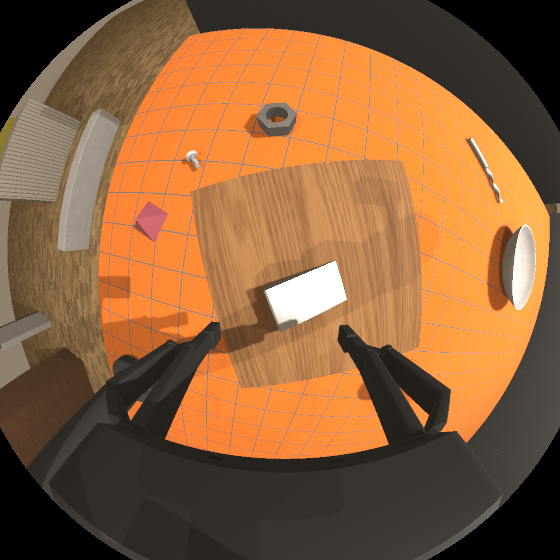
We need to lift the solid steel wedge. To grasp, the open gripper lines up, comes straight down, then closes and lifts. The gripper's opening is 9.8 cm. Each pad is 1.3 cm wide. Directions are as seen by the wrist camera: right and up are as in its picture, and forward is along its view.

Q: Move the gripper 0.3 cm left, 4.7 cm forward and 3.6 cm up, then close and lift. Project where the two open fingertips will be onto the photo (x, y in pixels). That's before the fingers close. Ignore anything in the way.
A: [230, 285] and [323, 287]

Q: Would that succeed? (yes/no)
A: no

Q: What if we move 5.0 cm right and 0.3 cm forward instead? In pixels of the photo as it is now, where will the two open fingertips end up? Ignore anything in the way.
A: [281, 331] and [387, 328]

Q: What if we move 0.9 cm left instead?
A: [210, 329] and [327, 333]

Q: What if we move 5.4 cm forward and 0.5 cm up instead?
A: [234, 313] and [324, 315]

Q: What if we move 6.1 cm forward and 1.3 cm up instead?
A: [236, 305] and [323, 307]

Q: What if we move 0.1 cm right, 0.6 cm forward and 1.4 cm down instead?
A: [224, 344] and [336, 346]

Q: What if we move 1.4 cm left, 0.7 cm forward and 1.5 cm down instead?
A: [209, 343] and [319, 347]
